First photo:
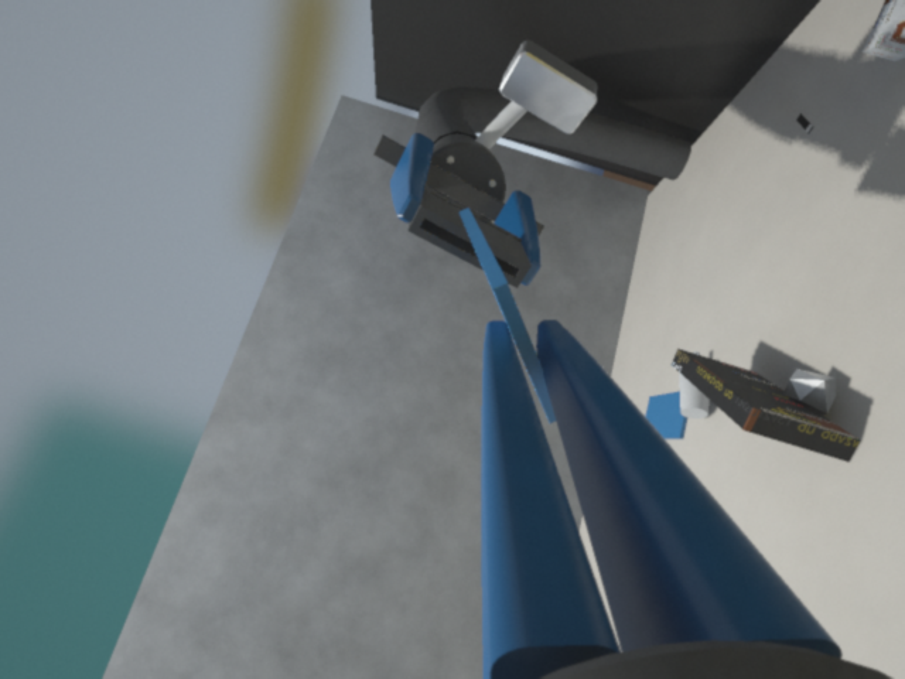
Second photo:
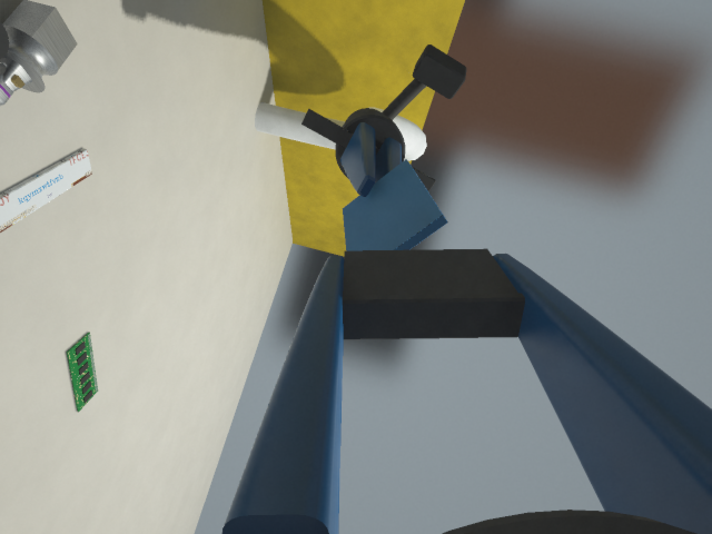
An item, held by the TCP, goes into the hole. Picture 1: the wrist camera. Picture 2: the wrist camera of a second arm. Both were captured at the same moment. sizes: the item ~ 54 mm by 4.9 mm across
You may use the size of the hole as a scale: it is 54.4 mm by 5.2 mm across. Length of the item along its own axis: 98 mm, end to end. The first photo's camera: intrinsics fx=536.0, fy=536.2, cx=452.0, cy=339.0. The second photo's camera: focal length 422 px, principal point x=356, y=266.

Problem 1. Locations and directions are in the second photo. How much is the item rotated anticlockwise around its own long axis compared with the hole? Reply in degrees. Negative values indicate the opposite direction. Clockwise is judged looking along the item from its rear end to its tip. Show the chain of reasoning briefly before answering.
Across its tip, its midline runs from x=352, y=285 to x=445, y=218
Matched to the hole, that would run from x=339, y=255 to x=454, y=251
So it's rolled about 38° clockwise
Final answer: -38

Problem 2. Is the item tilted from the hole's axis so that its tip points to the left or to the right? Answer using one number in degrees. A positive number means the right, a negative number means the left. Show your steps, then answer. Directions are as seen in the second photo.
Tip at x=397, y=253
50 mm back along its center line: x=384, y=213
If it were straight, that would be at x=389, y=216
The difference has a component of 3.6 px to the left
At about 1.75 px/mm, that's 3.6 / 1.75 = 2.1 mm
Its rear end leans asin(2.1 / 50) = 2° that way, so its tip points to the right
Final answer: 2

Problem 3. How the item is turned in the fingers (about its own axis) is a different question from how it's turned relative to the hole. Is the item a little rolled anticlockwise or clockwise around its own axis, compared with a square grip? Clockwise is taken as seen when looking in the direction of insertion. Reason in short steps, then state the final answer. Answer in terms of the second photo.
Across its tip, its midline runs from x=352, y=285 to x=445, y=218
Square in the fingers, that would run from x=369, y=296 to x=428, y=204
So it's rolled about 23° anticlockwise
Final answer: anticlockwise

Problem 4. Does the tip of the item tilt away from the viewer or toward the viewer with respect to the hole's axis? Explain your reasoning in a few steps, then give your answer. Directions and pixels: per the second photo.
Tip at x=397, y=253
50 mm back along its center line: x=384, y=213
If it were straight, that would be at x=389, y=216
The difference has a component of 4.3 px toward the viewer
At about 1.65 px/mm, that's 4.3 / 1.65 = 2.6 mm
Its rear end leans asin(2.6 / 50) = 3° that way, so its tip points away from the viewer
Final answer: away

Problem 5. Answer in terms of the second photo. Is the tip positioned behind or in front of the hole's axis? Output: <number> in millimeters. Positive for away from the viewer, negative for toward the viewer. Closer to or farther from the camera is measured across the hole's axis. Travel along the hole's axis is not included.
-2.5

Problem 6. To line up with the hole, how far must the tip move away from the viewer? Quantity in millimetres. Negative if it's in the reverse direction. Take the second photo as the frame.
2.5
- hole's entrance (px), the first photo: x=470, y=248
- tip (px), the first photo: x=485, y=261
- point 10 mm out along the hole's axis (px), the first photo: x=472, y=255
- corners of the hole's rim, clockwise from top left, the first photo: x=424, y=218, x=520, y=269, x=514, y=277, x=419, y=227
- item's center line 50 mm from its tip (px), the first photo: x=503, y=300
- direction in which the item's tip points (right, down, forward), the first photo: [-0.09, -0.44, 0.89]
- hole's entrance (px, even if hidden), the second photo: x=415, y=263
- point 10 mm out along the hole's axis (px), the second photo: x=412, y=254
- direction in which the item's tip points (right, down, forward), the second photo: [0.06, 0.48, -0.87]
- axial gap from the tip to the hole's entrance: 10.3 mm
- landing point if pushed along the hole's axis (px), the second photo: x=399, y=262
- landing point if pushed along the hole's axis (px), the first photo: x=483, y=254
